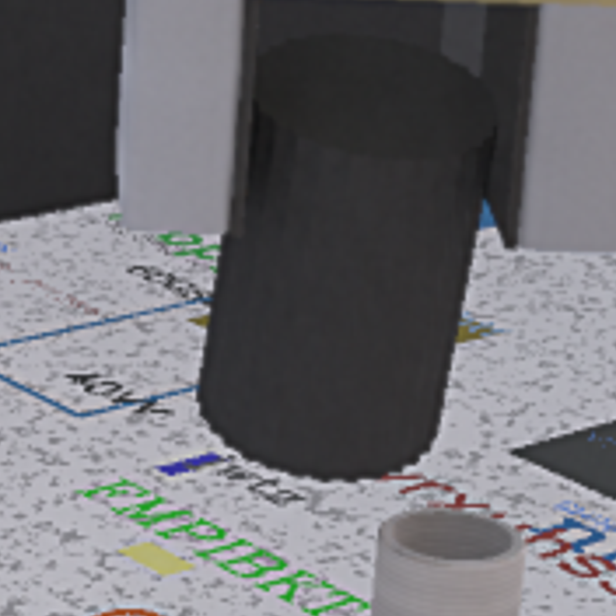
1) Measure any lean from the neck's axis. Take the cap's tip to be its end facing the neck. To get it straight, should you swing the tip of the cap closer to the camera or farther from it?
closer
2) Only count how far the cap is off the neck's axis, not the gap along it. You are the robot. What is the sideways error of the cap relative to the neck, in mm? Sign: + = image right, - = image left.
-11 mm
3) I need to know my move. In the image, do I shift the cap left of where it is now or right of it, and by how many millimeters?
Right of it, 11 mm
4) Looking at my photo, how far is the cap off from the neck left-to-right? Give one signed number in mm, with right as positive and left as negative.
-11 mm
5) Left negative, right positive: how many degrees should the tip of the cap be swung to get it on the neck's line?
5°
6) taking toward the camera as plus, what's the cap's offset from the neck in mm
+2 mm
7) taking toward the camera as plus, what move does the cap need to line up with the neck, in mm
-2 mm
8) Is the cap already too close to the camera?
Yes
